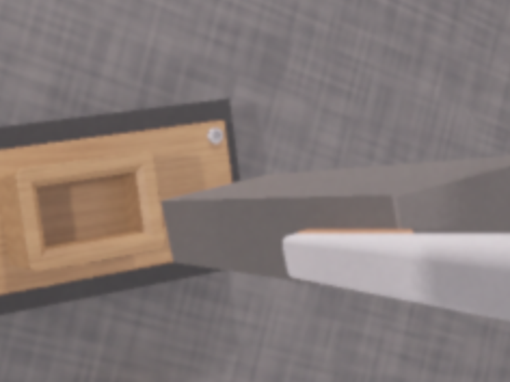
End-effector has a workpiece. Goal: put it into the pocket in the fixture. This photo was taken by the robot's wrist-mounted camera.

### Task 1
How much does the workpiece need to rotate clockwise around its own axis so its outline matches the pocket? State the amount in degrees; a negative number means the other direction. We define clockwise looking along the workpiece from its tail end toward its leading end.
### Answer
+4

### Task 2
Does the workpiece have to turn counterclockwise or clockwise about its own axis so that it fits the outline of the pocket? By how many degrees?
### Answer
4 degrees clockwise

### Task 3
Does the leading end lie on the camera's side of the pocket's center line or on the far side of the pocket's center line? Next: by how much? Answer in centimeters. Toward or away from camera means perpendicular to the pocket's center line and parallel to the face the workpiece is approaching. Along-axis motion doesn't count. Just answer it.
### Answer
0.6 cm to the far side

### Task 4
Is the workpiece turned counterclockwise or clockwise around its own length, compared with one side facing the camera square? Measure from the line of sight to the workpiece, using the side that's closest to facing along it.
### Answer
counterclockwise

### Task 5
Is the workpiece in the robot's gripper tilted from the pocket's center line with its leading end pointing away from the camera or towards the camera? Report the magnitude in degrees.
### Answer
0 degrees

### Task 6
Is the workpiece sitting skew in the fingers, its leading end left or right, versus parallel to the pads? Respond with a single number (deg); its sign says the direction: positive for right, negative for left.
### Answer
0
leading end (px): (220, 217)
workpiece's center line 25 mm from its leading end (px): (285, 218)
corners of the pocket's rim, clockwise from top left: (37, 186), (138, 171), (146, 233), (47, 250)
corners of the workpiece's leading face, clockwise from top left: (160, 200), (267, 174), (278, 233), (172, 262)
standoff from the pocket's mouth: 6.9 cm
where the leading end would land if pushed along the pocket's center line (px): (110, 215)
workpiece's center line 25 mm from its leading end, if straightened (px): (285, 218)
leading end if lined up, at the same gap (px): (198, 210)
